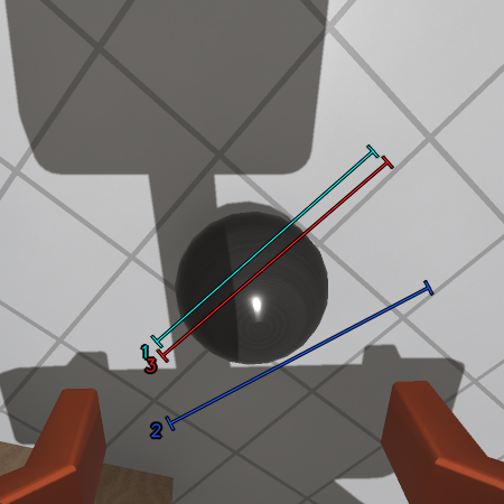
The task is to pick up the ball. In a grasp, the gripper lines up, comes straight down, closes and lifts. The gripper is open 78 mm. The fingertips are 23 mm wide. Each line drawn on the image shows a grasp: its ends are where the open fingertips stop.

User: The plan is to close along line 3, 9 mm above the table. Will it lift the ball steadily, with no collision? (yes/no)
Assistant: yes
